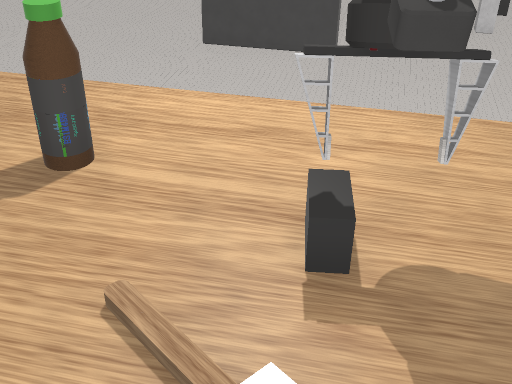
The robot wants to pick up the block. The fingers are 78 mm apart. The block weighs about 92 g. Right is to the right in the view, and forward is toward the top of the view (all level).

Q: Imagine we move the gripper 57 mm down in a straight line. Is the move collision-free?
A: No.
